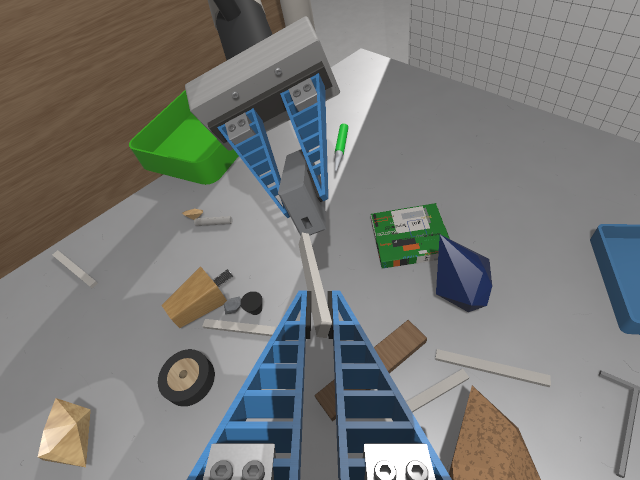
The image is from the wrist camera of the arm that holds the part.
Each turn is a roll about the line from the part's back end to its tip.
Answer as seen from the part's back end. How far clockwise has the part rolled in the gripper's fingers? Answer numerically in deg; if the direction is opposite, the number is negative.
15.4

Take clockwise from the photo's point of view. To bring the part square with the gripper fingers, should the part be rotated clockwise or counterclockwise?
counterclockwise

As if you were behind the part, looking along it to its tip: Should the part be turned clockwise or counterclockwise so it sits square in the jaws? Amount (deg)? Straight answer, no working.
15.4° counterclockwise

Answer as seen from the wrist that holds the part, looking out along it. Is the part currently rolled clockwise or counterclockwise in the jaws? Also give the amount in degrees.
15.4° clockwise
